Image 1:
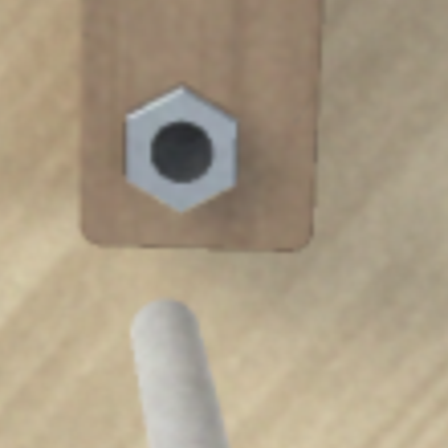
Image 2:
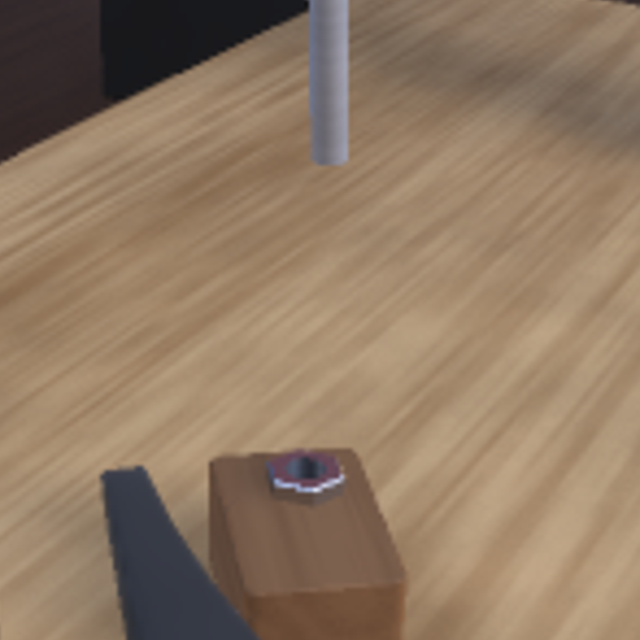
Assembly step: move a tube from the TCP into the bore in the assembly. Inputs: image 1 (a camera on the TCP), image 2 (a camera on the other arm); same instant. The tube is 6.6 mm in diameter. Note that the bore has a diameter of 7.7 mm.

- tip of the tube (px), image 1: (165, 332)
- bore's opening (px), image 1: (182, 152)
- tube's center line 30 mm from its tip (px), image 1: (188, 441)
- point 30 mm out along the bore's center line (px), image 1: (189, 221)
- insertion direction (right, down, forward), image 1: [-0.15, -0.42, 0.89]
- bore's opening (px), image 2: (305, 468)
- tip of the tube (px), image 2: (330, 158)
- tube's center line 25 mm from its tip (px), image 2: (328, 20)
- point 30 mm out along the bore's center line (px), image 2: (310, 323)
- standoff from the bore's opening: 60.2 mm
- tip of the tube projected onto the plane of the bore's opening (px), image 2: (319, 460)
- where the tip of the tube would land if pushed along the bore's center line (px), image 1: (156, 171)
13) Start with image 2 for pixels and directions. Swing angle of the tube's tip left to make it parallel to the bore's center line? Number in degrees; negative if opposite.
2
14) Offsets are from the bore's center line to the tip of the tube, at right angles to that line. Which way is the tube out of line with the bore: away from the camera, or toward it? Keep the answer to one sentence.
It is out of line away from the camera.
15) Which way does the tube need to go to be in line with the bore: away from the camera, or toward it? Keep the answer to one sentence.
It needs to go toward the camera.
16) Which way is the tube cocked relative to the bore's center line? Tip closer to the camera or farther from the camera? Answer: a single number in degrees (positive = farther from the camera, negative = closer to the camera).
1
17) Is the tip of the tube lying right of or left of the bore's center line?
right
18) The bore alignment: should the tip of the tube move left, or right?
left
